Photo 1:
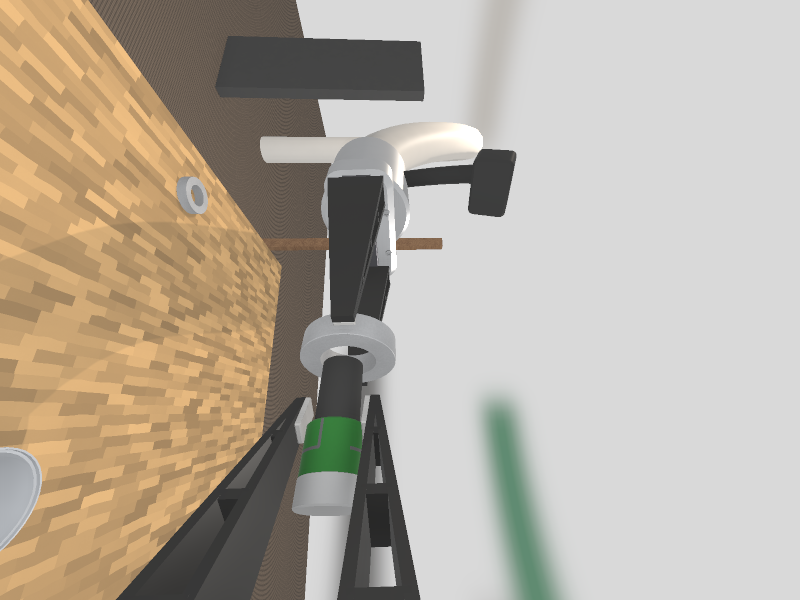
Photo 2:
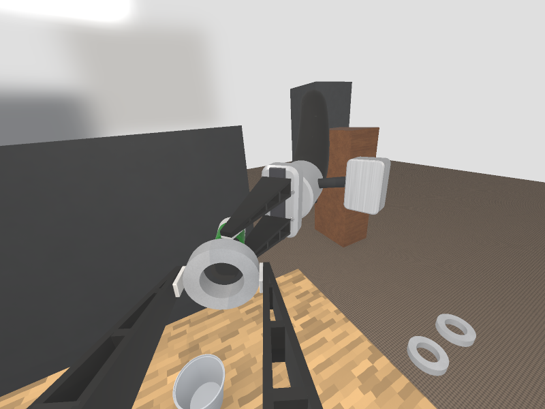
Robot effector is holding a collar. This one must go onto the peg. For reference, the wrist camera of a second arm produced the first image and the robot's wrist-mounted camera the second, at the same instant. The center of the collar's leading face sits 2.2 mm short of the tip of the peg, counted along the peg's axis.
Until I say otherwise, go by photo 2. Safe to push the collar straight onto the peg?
Yes. It's lined up and straight, so slide it straight on.
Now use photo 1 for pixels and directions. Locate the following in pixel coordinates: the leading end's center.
(348, 361)
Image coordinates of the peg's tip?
(343, 365)
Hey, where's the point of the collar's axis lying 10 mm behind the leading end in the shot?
(350, 344)
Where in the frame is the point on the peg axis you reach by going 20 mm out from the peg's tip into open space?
(347, 331)
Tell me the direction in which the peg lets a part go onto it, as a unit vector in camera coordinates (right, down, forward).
[0.03, 0.74, -0.67]
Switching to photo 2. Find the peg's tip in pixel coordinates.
(225, 269)
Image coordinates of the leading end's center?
(224, 268)
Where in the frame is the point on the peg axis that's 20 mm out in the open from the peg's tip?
(220, 291)
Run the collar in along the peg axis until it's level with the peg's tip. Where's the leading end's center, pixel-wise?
(224, 266)
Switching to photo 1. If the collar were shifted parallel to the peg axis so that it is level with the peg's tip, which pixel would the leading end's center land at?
(348, 365)
